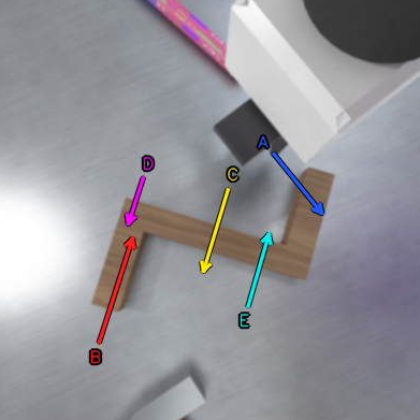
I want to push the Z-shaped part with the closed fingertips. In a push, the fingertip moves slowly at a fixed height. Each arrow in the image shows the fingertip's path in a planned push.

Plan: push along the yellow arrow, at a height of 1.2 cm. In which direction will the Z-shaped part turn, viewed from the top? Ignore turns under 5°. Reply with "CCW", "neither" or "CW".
neither
